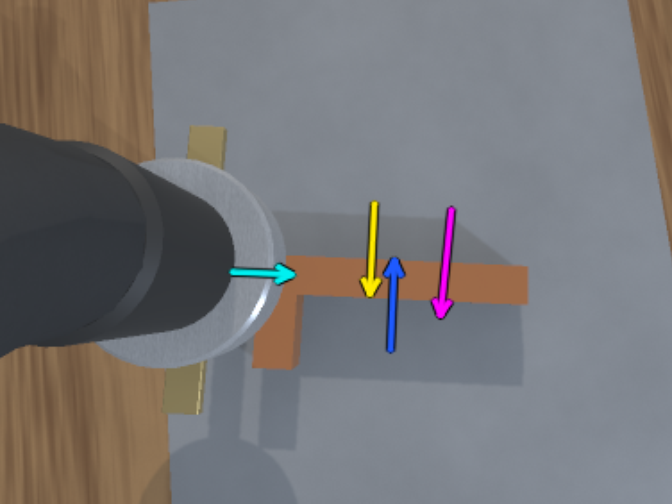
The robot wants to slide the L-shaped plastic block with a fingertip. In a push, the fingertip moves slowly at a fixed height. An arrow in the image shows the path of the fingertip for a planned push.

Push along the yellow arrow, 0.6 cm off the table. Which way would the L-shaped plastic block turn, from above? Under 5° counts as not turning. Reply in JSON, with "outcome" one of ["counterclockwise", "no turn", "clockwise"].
{"outcome": "no turn"}
